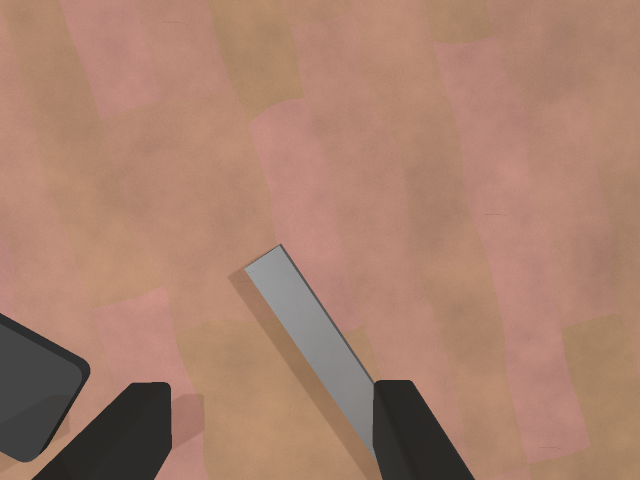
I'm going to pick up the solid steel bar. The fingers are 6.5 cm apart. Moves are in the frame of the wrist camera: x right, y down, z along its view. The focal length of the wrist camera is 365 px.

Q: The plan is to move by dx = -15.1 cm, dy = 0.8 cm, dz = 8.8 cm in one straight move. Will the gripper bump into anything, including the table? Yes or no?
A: No

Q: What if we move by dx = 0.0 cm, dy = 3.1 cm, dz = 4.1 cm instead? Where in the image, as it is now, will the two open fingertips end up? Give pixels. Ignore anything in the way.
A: (209, 443) and (359, 440)

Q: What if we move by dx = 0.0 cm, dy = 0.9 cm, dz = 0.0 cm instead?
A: (171, 444) and (372, 441)

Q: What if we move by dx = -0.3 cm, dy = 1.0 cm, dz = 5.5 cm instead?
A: (212, 382) and (350, 381)

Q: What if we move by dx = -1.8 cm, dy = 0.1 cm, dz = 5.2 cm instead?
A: (178, 364) and (319, 363)
